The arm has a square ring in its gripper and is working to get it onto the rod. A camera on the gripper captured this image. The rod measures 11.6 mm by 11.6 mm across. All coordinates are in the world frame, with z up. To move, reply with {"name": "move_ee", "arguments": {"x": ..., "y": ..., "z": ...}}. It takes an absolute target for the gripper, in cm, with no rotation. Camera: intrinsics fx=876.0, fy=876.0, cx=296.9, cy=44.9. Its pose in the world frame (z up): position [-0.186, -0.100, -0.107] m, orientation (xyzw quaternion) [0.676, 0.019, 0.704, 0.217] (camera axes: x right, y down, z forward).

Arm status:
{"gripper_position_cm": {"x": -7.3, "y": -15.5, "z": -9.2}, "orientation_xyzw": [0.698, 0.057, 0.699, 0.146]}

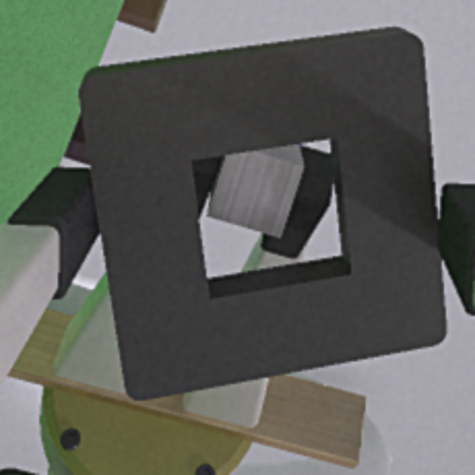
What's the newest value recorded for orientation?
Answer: [0.698, 0.057, 0.699, 0.146]
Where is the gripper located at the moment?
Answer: {"x": -7.3, "y": -15.5, "z": -9.2}
